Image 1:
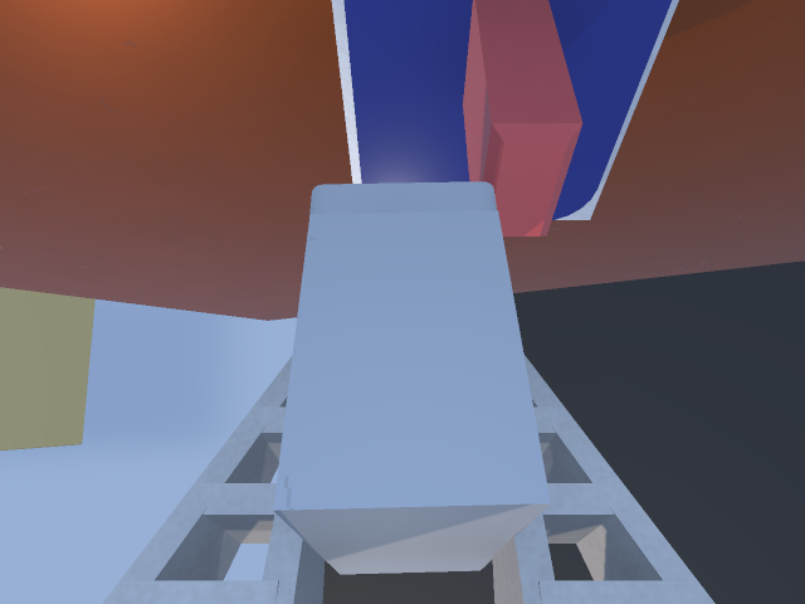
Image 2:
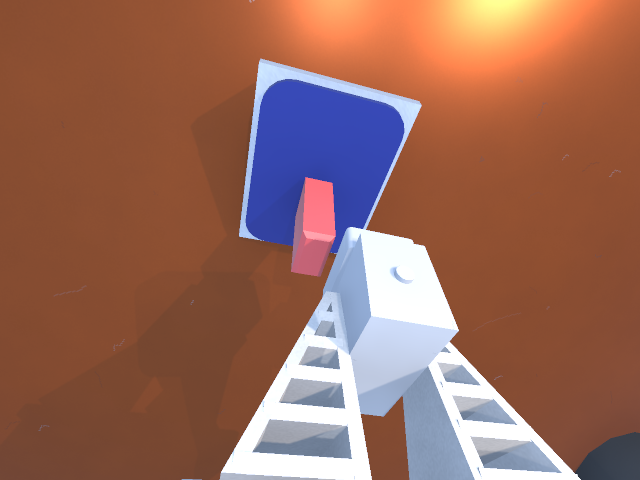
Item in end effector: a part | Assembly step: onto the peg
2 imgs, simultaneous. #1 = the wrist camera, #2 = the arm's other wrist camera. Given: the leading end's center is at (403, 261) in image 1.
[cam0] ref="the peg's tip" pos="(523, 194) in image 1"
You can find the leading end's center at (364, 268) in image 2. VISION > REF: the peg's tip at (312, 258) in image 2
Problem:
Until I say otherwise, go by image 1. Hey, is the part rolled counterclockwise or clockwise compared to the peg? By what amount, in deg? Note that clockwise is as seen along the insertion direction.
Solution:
0°
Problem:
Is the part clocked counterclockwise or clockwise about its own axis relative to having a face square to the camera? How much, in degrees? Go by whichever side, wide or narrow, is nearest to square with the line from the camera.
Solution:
0°
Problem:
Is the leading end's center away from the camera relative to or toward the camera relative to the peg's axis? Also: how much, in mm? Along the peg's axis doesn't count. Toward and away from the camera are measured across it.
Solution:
Away, 4 mm
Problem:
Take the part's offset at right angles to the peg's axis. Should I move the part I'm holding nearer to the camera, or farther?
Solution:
I should move it nearer.
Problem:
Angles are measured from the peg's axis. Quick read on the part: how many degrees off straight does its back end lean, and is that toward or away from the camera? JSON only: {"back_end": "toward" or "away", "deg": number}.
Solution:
{"back_end": "away", "deg": 2}
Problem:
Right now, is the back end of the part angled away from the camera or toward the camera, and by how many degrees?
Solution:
Away from the camera, 2 degrees
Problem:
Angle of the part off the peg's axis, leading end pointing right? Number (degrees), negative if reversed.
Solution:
-1
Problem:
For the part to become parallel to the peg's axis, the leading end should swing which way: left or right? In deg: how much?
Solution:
Right, 1°
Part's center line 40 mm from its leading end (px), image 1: (411, 550)
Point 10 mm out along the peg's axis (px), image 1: (532, 246)
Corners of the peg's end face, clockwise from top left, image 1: (504, 142), (568, 142), (539, 236), (487, 236)
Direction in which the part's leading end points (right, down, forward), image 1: [-0.02, -0.85, 0.53]
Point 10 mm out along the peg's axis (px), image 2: (311, 278)
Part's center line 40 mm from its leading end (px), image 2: (378, 375)
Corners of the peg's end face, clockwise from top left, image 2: (306, 238), (329, 242), (317, 276), (296, 272)
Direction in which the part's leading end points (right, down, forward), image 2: [0.01, -0.64, 0.77]
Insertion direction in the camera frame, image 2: [-0.01, -0.67, 0.74]
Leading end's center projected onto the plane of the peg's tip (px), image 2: (362, 253)
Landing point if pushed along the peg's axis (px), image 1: (404, 225)
